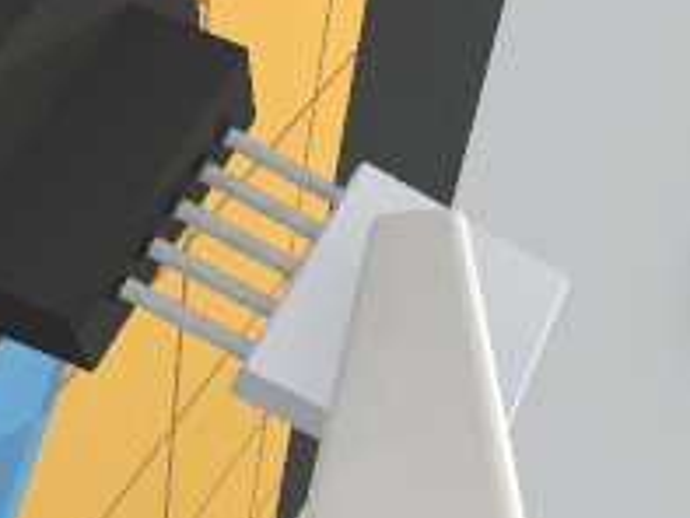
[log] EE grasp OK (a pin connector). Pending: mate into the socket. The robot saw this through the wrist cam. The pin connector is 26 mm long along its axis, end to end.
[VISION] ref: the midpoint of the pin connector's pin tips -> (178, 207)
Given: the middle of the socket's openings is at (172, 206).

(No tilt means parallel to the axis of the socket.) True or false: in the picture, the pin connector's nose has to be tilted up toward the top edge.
False

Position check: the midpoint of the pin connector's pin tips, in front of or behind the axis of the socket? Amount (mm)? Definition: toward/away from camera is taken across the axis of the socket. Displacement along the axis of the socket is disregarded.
In front, 0.1 mm

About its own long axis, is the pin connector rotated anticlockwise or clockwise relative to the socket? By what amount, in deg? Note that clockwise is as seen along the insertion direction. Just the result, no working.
Clockwise, 7°

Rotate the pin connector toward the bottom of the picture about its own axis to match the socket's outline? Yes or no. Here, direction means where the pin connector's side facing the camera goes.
Yes

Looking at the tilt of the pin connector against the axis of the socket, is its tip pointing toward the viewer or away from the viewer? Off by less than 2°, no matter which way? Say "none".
Toward

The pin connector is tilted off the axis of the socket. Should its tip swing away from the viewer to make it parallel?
Yes

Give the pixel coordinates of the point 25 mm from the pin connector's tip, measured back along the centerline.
(502, 381)

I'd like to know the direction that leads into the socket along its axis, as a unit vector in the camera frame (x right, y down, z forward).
[-0.93, -0.37, 0.02]

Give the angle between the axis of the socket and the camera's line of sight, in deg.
70°

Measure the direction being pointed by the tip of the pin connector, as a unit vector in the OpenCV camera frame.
[-0.85, -0.49, -0.20]

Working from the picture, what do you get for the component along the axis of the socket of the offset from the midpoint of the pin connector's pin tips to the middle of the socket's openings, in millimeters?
0.5 mm

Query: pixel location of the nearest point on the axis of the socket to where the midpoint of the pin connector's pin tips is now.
(178, 209)

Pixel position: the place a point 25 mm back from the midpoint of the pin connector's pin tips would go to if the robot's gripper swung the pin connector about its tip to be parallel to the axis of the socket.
(523, 346)

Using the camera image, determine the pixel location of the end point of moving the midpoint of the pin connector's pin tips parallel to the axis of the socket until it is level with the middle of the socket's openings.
(172, 204)
